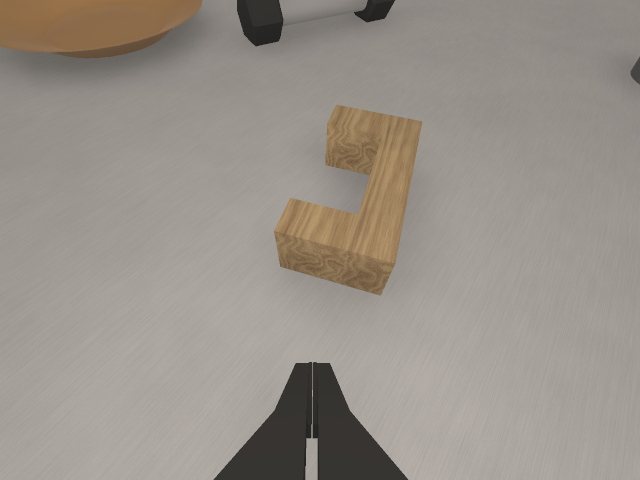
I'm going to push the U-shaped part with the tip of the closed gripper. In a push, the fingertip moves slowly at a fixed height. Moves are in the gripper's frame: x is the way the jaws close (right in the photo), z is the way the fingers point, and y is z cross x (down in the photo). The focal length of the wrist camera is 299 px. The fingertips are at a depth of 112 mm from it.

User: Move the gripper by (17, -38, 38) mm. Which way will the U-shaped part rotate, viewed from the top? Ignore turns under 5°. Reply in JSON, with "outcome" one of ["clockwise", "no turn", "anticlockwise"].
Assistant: {"outcome": "no turn"}

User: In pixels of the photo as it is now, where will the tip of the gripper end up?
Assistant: (349, 248)

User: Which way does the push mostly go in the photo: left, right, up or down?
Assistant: up

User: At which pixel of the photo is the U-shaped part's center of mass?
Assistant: (366, 191)
